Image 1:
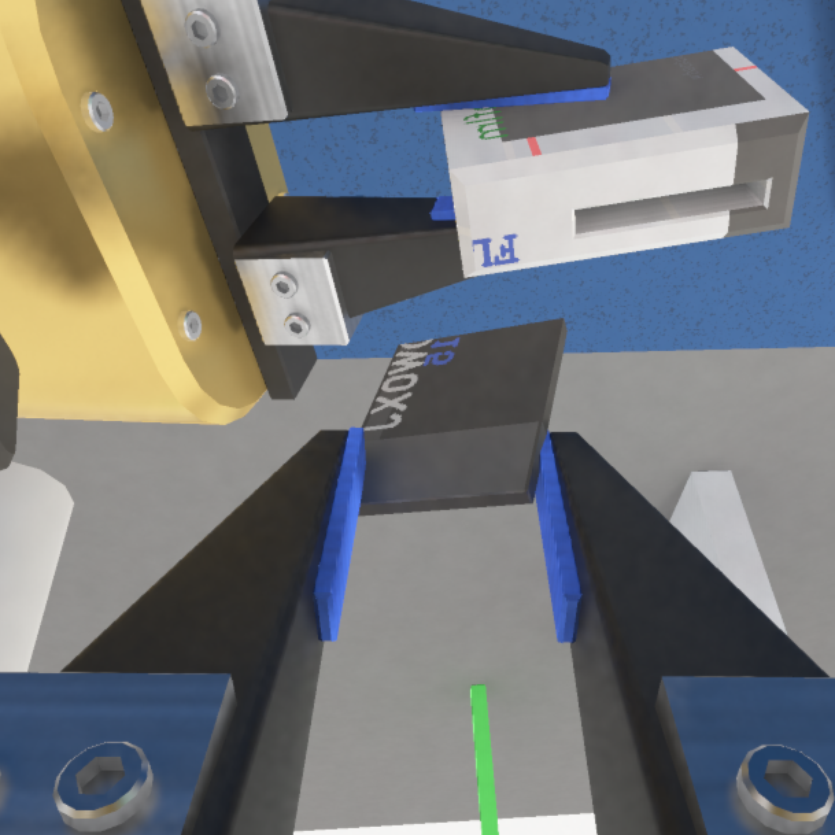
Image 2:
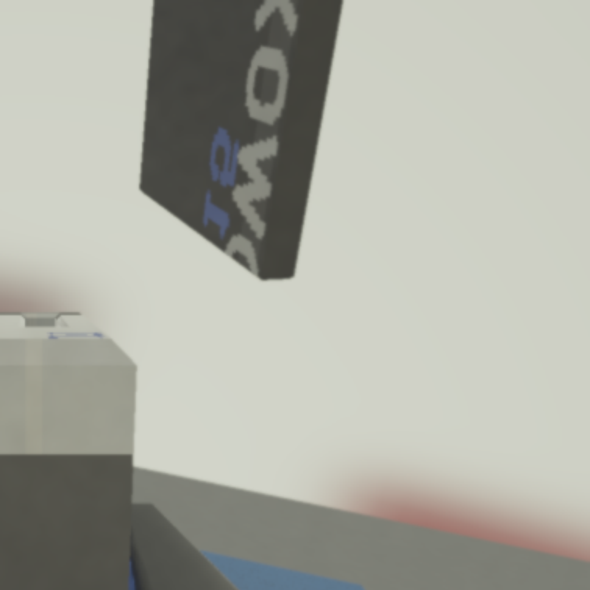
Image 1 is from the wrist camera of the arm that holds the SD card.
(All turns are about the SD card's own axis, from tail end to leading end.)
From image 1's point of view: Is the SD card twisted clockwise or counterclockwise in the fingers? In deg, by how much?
Counterclockwise, 19.5°
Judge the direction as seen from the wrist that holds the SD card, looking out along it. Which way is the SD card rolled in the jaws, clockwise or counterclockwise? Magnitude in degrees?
Counterclockwise, 19.5°
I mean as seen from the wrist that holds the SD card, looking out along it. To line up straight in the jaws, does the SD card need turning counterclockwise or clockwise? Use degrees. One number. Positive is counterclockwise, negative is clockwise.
-19.5
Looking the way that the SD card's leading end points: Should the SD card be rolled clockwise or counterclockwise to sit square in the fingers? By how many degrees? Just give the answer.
Clockwise, 19.5°
